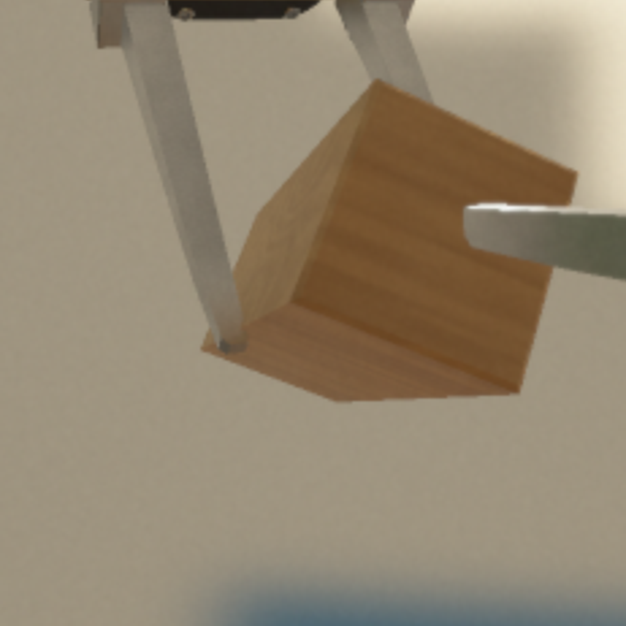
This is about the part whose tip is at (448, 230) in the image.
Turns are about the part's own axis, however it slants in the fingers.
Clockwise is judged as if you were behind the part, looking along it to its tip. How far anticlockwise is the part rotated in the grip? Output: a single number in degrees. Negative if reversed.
30

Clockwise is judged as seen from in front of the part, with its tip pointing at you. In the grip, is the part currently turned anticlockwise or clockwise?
clockwise

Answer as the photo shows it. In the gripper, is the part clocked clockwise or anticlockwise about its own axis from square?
clockwise

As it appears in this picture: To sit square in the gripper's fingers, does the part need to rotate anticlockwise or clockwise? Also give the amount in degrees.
30° anticlockwise

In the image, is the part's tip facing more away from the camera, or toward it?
toward
